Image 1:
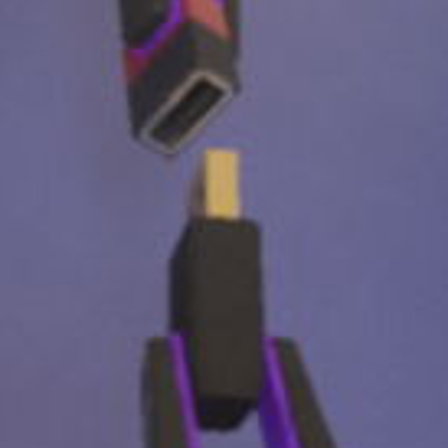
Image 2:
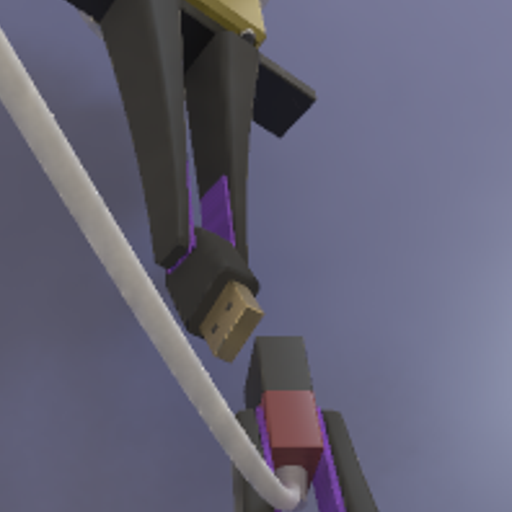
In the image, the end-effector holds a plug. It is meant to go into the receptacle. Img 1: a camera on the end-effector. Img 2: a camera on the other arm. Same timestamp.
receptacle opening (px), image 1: (185, 113)
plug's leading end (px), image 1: (210, 172)
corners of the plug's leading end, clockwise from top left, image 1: (205, 147), (237, 150), (215, 195), (186, 193)
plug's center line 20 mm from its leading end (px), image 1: (213, 293)
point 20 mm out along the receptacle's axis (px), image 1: (201, 197)
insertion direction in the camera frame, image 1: [0.01, -0.74, 0.67]
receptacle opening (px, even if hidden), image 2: (271, 364)
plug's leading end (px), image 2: (239, 335)
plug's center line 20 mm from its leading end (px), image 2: (213, 290)
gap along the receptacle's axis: 8.9 mm
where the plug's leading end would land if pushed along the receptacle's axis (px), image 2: (243, 370)
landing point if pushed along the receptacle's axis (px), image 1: (203, 136)
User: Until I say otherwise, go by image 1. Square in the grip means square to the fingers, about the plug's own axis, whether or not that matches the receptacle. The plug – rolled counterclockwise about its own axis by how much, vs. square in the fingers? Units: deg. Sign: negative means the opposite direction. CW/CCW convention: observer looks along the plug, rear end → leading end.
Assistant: -3
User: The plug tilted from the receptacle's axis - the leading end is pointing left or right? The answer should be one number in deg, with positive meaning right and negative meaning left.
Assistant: 8
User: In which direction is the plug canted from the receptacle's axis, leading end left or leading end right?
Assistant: right
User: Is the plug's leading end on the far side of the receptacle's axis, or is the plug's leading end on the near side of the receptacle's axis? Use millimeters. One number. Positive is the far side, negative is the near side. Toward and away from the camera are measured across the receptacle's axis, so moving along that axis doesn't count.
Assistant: 4.9
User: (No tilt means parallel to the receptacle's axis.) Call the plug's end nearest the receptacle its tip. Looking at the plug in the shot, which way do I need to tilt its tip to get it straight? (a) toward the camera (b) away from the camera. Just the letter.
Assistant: b
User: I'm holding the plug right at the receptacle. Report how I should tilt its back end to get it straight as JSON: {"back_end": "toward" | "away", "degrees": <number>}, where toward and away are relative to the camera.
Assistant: {"back_end": "toward", "degrees": 18}
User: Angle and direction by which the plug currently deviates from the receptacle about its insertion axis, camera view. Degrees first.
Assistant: 29° counterclockwise
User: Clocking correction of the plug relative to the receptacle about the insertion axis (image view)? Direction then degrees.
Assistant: CW 29 deg
